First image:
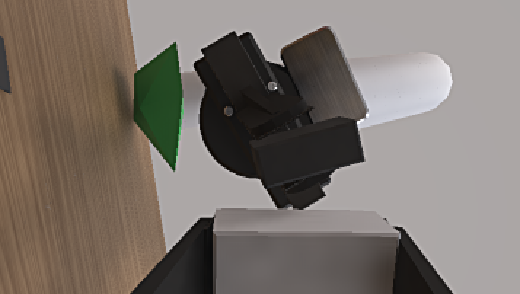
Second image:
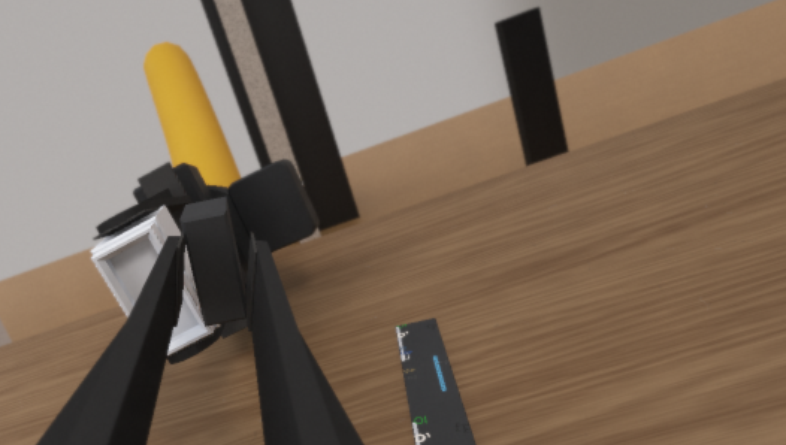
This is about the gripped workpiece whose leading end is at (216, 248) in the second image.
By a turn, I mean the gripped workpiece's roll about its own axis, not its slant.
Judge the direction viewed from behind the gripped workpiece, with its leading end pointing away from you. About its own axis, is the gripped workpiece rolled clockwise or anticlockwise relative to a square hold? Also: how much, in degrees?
anticlockwise, 15 degrees
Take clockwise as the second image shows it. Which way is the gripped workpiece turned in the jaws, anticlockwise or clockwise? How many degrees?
anticlockwise, 15 degrees
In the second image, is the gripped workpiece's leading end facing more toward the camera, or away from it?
away
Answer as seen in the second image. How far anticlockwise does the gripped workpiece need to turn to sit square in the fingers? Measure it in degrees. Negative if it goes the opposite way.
-15
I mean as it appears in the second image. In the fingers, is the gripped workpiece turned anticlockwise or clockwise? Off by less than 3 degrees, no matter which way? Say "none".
anticlockwise
